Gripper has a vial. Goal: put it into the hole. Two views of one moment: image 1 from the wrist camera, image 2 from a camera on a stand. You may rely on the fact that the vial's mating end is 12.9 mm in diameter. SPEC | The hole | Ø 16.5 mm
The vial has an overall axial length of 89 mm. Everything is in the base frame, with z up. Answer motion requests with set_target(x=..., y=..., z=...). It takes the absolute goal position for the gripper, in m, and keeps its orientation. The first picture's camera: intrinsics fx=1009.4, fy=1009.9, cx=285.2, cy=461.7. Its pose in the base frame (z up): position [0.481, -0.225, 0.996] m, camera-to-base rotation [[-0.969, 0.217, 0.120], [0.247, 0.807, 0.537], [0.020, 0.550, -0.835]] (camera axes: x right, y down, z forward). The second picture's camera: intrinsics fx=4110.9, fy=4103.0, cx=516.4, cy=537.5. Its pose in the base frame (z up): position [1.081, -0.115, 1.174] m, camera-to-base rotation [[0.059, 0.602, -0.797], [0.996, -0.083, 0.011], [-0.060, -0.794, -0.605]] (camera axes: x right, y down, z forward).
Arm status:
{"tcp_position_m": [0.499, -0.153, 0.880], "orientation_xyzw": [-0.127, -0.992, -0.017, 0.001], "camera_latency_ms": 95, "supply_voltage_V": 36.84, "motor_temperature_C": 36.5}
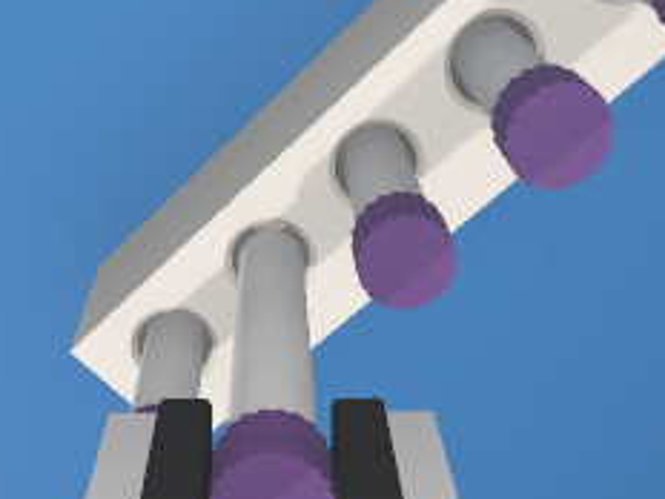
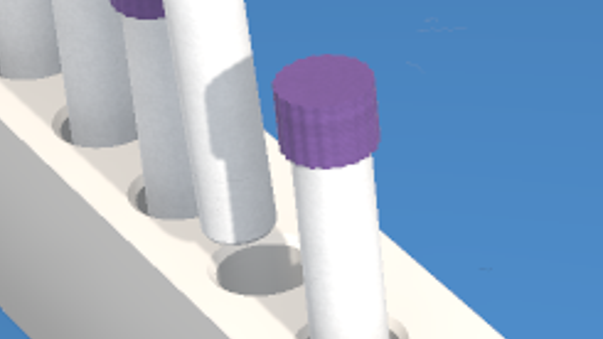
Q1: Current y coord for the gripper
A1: -0.153 m
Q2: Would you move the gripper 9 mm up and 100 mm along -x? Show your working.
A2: Now at [0.499, -0.153, 0.880]
Move by [-0.100, 0.000, 0.009]
x: 0.499 - 0.100 = 0.399
y: -0.153 + 0.000 = -0.153
z: 0.880 + 0.009 = 0.889
Answer: set_target(x=0.399, y=-0.153, z=0.889)
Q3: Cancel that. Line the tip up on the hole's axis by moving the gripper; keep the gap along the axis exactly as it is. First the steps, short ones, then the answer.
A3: Now at [0.499, -0.153, 0.880]
Move by [0.001, 0.003, 0.000]
x: 0.499 + 0.001 = 0.500
y: -0.153 + 0.003 = -0.150
z: 0.880 + 0.000 = 0.880
Answer: set_target(x=0.500, y=-0.150, z=0.880)
